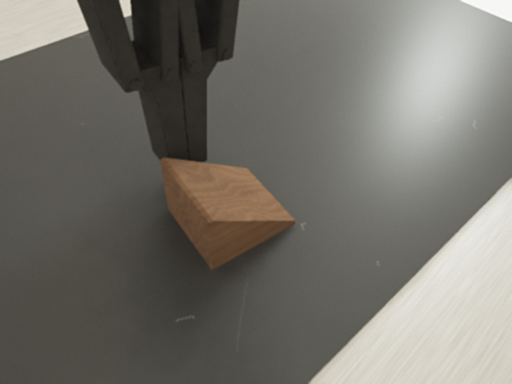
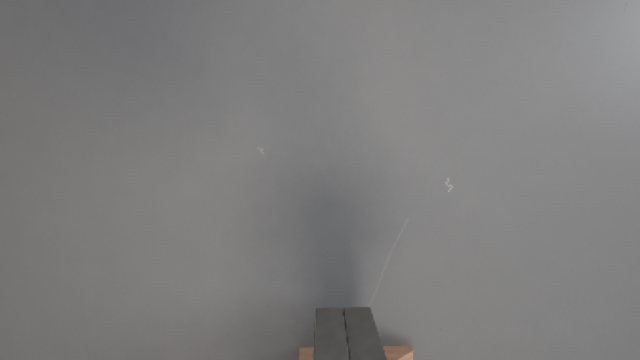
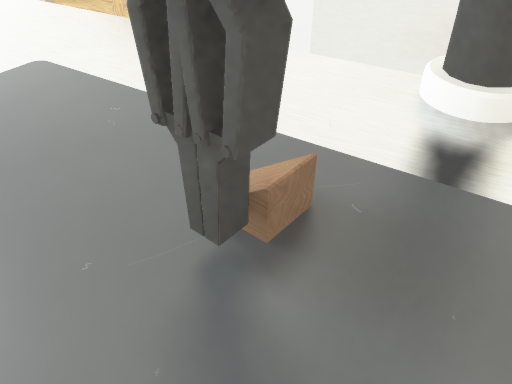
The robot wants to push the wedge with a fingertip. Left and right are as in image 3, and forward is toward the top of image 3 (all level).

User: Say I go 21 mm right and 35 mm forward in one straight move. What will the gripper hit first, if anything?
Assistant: The wedge
